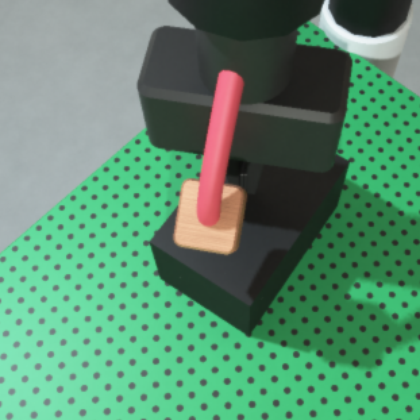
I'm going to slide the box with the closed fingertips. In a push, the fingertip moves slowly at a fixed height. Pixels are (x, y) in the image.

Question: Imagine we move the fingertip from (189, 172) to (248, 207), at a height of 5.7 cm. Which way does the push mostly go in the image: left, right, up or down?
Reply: right

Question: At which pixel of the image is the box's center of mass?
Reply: (251, 222)

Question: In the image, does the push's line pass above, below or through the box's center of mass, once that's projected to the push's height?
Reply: Through it

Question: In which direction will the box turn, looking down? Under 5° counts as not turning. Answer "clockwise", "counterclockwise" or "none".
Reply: none
